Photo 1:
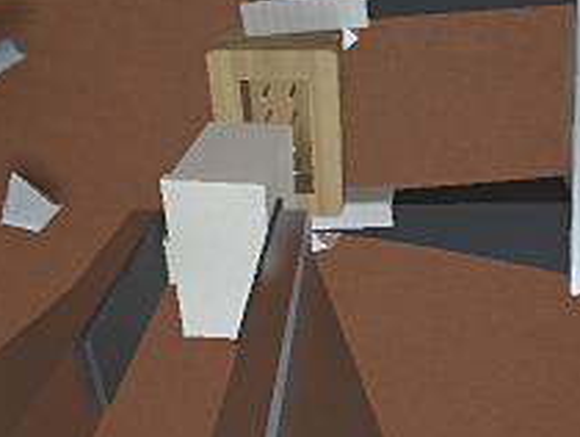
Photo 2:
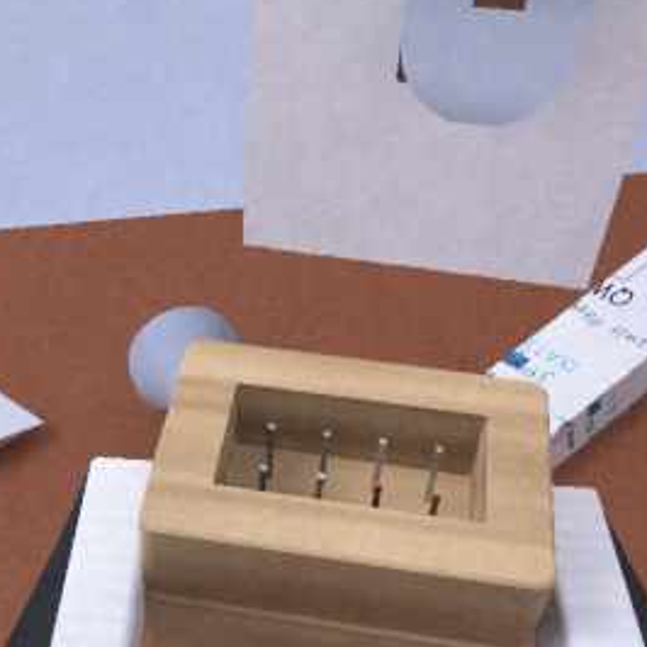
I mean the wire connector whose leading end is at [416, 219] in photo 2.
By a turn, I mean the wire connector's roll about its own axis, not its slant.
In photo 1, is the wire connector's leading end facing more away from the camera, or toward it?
away
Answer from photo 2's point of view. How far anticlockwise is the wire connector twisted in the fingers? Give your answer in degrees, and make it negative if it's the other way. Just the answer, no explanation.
-2
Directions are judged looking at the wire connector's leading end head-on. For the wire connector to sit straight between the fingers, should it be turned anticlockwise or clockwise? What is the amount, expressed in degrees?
clockwise, 2°
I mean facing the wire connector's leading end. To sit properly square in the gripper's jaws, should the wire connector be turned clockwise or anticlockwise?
clockwise
